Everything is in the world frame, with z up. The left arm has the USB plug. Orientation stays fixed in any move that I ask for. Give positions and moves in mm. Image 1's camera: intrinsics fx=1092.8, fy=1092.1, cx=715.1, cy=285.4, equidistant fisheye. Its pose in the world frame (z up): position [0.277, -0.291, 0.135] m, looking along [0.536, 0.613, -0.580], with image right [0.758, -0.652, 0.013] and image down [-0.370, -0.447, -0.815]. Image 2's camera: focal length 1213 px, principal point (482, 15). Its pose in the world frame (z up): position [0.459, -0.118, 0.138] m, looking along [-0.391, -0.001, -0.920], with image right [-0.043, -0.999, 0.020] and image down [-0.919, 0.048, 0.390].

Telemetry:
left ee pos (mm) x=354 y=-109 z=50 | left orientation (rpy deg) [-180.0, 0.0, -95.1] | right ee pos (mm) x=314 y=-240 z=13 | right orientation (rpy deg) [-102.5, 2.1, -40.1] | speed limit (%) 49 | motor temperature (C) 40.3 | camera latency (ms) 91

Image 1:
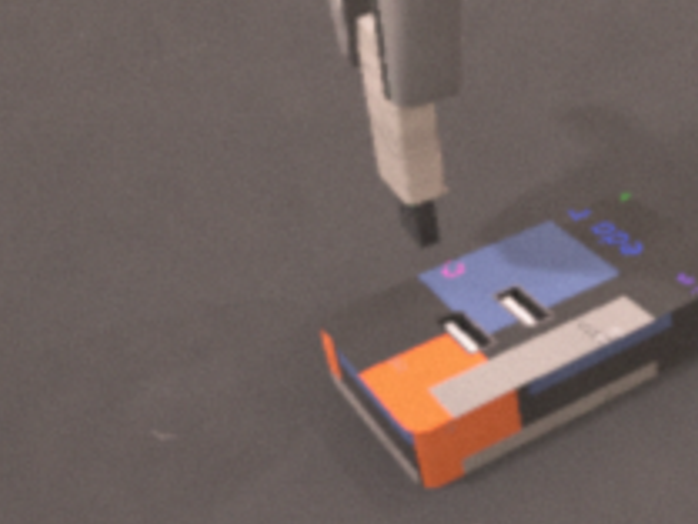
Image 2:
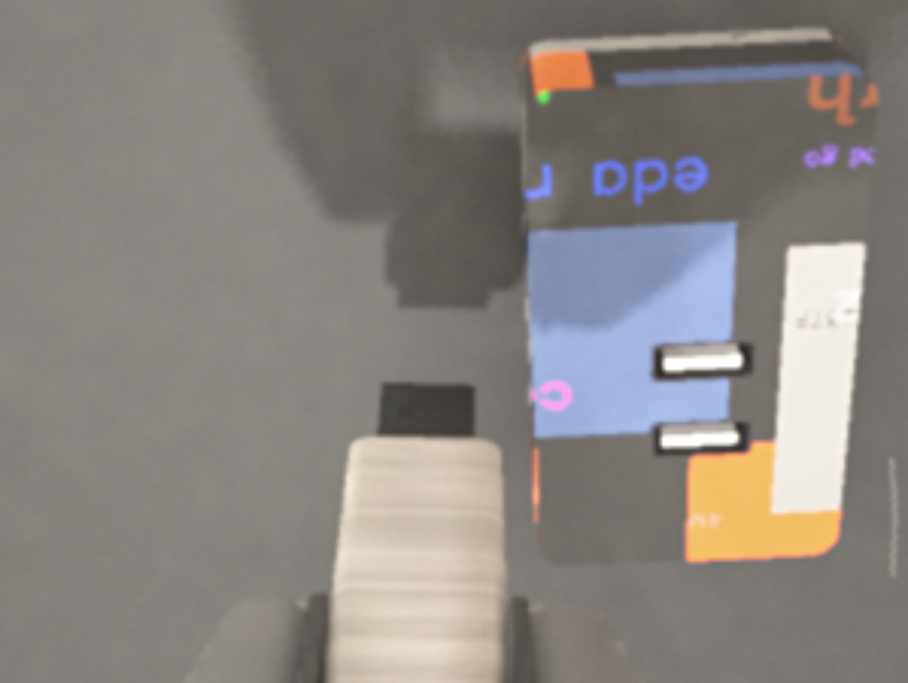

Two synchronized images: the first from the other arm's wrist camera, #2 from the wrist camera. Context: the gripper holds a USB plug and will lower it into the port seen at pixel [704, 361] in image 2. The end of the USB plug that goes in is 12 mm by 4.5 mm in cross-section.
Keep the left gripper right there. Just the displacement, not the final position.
x=0 y=0 z=0
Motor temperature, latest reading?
40.3 C
